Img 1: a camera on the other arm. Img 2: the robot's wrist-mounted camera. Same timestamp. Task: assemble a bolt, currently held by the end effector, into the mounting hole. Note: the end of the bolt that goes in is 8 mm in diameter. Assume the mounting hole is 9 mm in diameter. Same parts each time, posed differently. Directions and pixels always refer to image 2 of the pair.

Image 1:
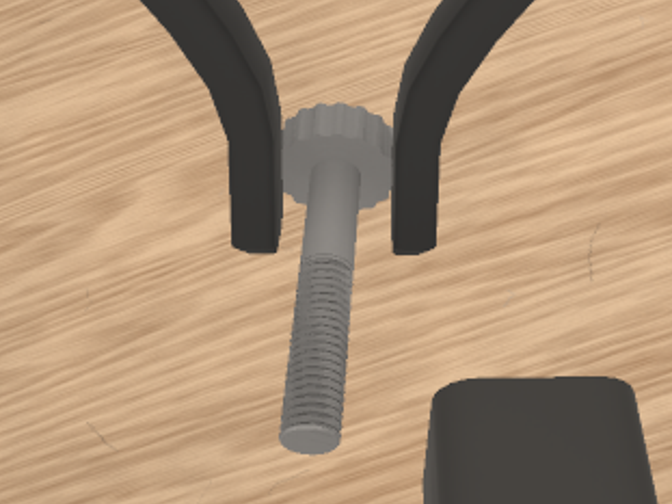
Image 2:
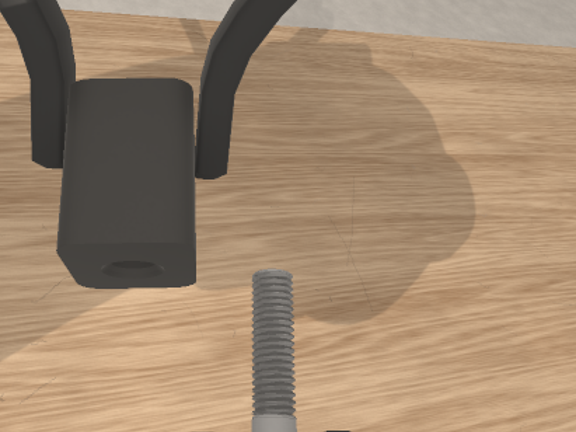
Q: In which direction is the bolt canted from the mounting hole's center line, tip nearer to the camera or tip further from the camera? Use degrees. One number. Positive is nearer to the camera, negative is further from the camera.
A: -3
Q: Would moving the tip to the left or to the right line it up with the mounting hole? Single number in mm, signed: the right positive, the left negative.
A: -26.8

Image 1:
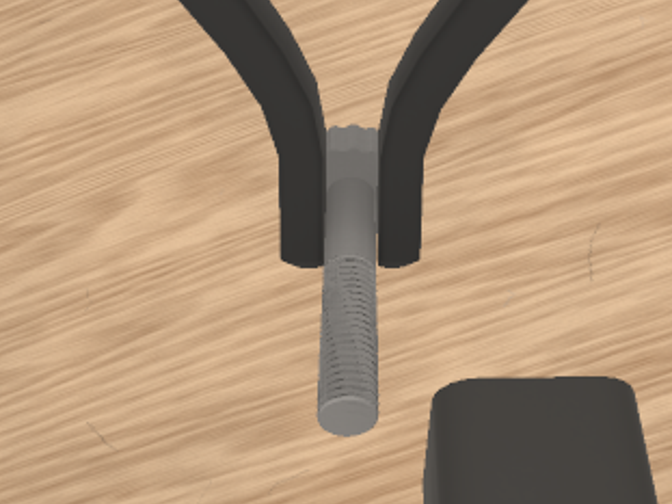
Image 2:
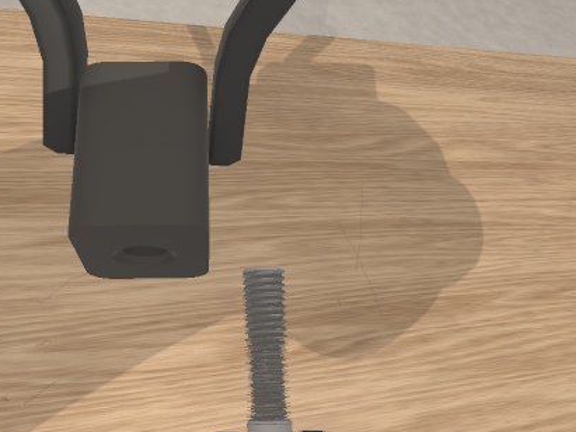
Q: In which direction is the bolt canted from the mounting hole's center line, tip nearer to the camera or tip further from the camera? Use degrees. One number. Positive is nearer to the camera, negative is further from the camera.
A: 8
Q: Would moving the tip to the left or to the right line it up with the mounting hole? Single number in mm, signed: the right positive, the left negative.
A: -22.1

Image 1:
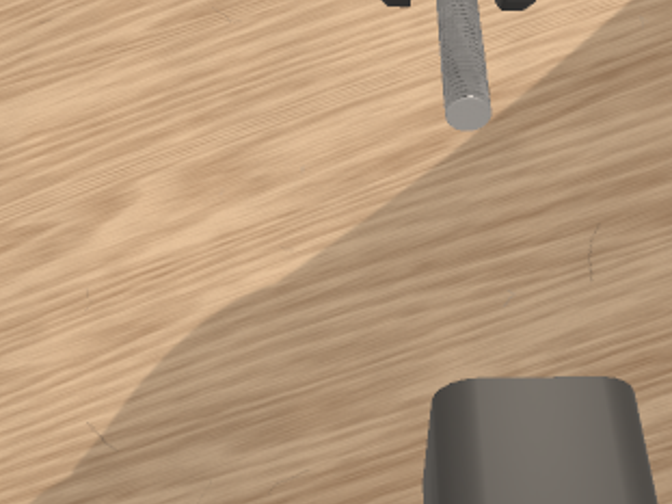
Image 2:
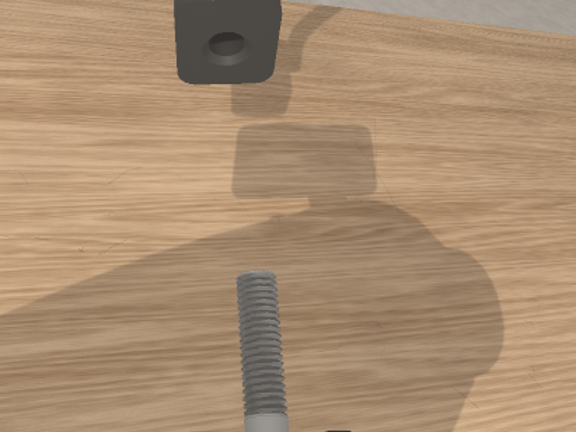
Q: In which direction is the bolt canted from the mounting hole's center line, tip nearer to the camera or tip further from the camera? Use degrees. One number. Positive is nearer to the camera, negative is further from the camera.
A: 0
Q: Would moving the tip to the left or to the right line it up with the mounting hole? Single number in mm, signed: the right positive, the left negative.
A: -3.0

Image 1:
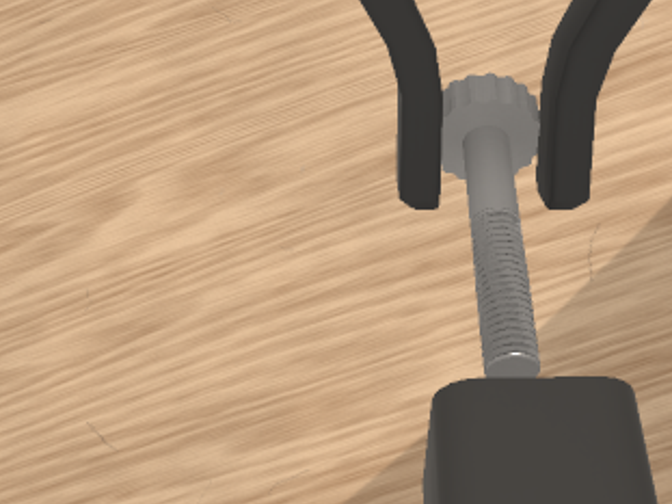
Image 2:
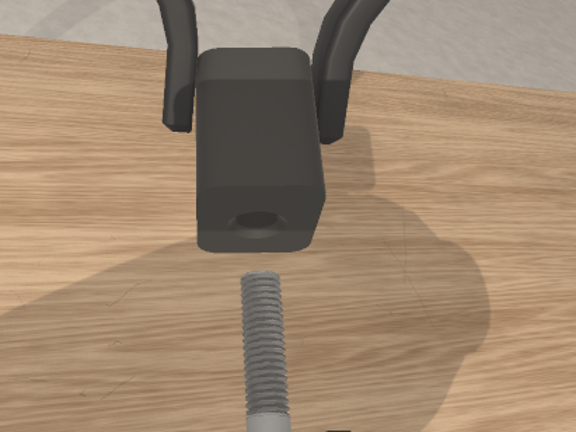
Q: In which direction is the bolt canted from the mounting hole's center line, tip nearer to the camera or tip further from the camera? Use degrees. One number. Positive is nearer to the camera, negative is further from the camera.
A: 0
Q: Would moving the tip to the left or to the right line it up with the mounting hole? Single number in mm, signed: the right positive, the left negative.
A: 0.0

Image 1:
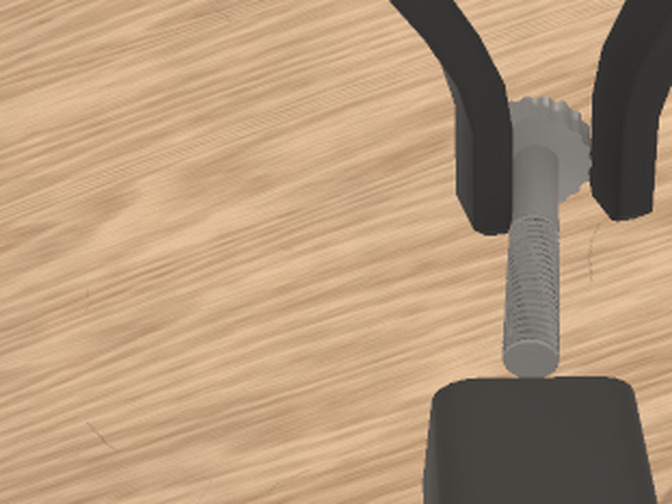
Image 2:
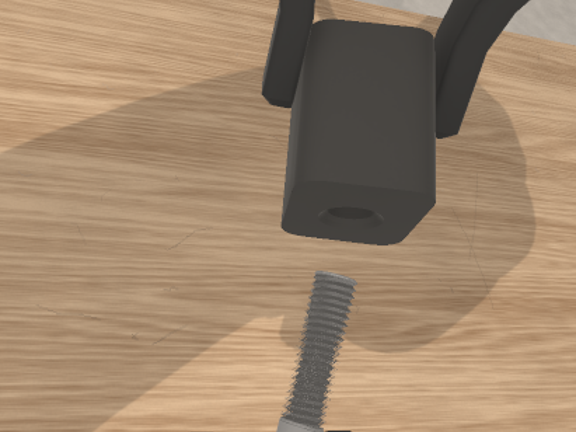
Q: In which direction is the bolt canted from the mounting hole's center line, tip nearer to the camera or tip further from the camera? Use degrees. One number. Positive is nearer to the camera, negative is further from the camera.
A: 7
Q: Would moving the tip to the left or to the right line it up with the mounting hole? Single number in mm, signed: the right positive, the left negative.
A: 2.1

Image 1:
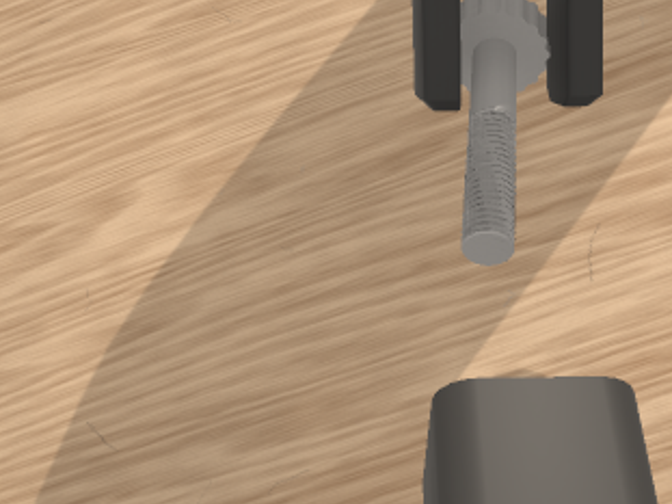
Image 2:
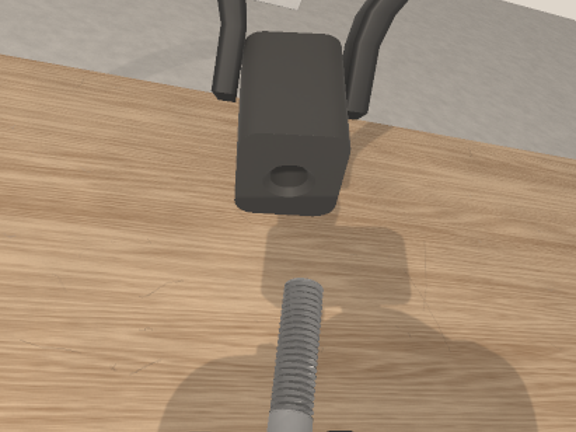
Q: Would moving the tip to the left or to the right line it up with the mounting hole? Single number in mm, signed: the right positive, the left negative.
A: -2.7
